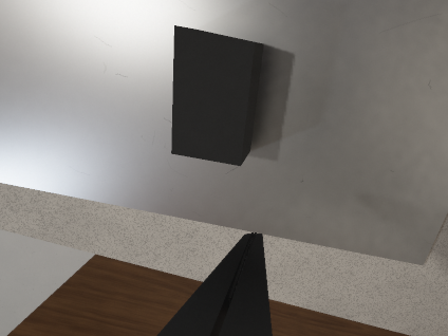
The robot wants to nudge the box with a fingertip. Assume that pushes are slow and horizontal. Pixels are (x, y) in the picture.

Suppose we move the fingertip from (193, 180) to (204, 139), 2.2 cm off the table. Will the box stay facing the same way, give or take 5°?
Yes.
